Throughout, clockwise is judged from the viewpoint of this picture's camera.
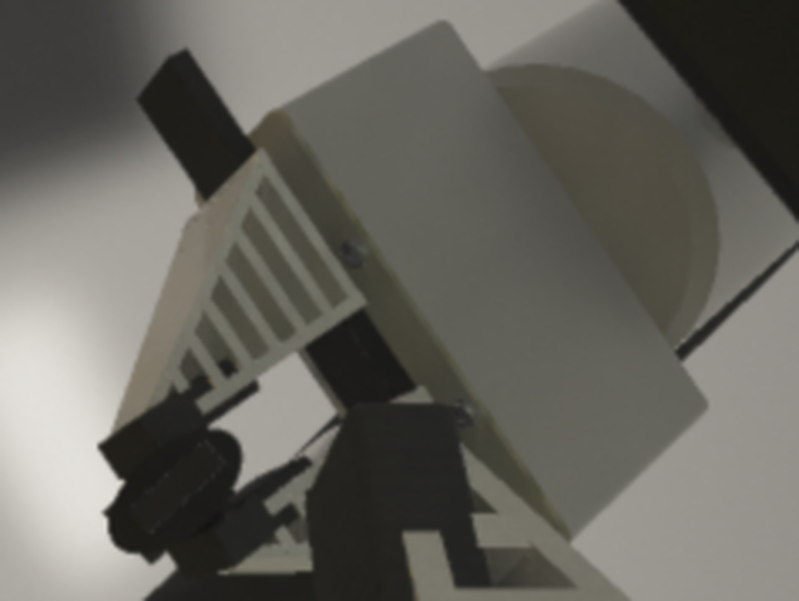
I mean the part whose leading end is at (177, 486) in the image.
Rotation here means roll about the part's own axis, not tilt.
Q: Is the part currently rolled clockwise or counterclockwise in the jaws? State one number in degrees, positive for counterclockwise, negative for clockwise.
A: 9
